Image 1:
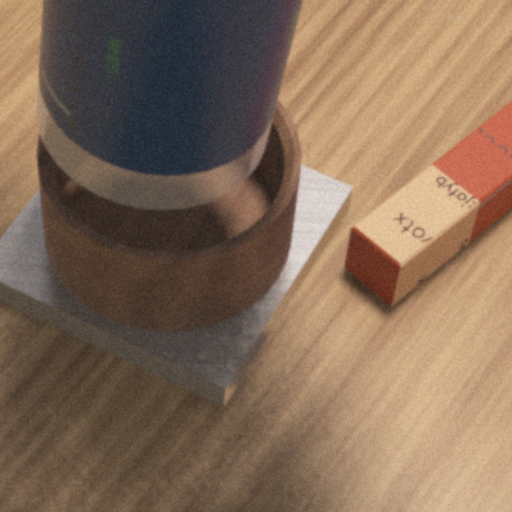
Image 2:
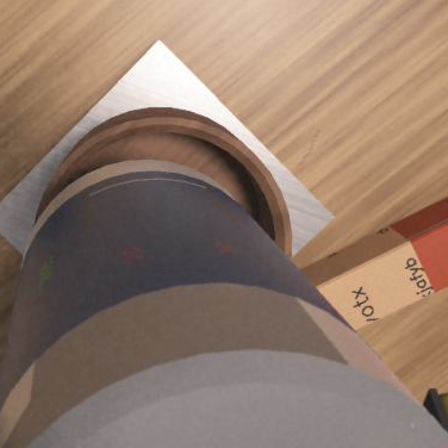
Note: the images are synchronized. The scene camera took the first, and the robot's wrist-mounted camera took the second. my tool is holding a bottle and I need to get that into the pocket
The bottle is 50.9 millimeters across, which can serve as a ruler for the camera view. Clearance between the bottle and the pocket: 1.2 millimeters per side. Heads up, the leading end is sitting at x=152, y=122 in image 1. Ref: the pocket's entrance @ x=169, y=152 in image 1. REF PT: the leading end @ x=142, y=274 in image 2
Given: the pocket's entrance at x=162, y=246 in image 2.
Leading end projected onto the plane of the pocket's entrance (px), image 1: x=152, y=163
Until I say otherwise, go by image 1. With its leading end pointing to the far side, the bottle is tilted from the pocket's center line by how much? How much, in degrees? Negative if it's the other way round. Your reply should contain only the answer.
1
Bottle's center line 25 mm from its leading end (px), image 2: x=156, y=323
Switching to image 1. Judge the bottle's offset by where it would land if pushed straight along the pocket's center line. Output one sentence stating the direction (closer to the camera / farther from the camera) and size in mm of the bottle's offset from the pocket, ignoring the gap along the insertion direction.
The bottle is 3 mm closer to the camera.
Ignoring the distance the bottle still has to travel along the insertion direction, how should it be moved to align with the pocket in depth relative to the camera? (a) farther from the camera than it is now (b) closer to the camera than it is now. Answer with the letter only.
a
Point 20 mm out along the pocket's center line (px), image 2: x=165, y=273
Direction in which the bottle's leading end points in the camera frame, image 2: [-0.10, -0.19, 0.98]
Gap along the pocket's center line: 14 mm
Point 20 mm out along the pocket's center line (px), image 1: x=170, y=92
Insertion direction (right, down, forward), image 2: [0.00, -0.15, 0.99]
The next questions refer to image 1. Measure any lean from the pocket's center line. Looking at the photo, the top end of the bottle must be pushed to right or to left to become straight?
left
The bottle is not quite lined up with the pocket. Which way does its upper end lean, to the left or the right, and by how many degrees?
To the right, 6°
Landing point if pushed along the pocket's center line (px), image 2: x=142, y=255
